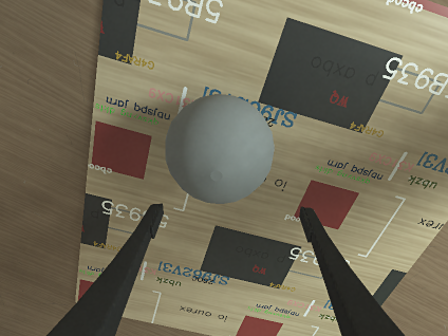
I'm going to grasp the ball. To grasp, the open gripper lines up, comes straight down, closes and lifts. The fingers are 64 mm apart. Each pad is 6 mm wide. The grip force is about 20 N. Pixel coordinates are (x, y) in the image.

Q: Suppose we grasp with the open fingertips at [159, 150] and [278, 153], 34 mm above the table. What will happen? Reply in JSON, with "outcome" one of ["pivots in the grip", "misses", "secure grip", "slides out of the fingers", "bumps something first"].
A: {"outcome": "secure grip"}
